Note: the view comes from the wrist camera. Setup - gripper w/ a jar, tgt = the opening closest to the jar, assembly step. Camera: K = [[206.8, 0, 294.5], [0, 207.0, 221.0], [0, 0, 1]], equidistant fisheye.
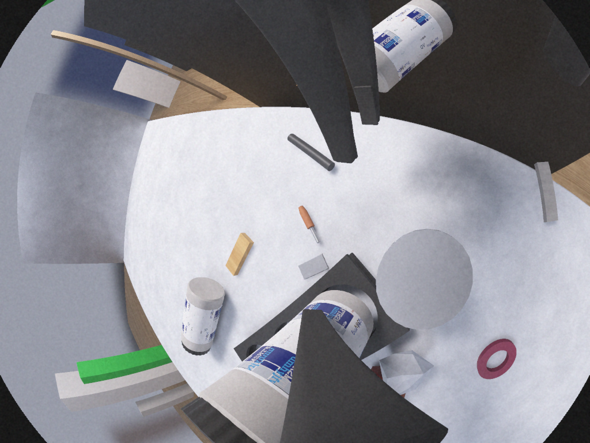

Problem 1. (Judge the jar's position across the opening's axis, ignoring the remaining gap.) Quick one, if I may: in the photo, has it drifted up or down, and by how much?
Up, 2 mm

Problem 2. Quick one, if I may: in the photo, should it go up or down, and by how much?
Down, 2 mm

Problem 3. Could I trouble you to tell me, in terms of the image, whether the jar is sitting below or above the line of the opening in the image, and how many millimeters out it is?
Above, 2 mm

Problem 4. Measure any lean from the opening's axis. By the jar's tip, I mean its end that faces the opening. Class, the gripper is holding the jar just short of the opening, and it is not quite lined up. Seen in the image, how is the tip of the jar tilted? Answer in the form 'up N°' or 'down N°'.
up 13°
